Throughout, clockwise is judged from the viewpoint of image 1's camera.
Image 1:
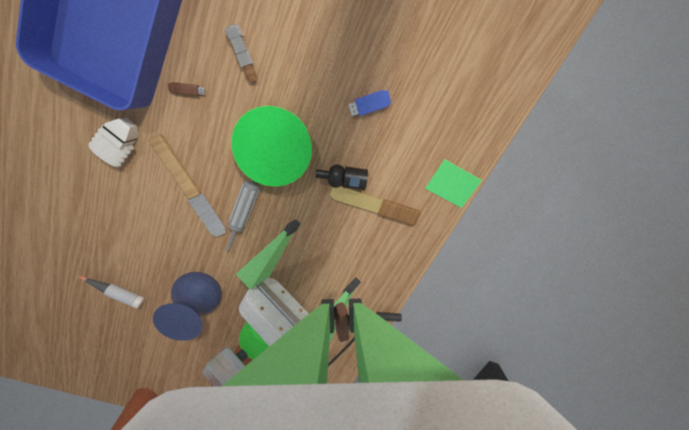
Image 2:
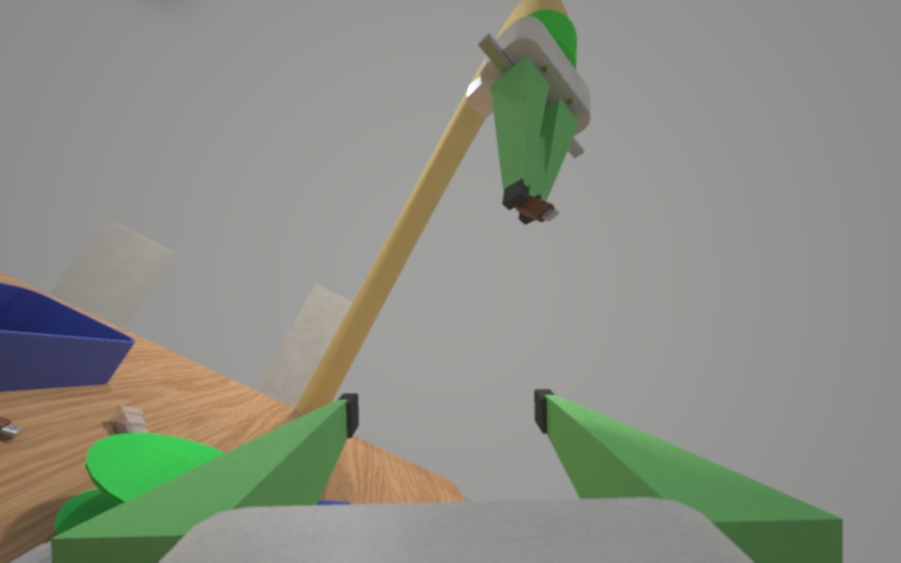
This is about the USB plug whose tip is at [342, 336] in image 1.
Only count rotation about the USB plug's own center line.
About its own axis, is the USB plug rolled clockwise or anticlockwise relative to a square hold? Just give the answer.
Anticlockwise
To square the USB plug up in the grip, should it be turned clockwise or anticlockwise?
Clockwise
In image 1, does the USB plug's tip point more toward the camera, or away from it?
Away
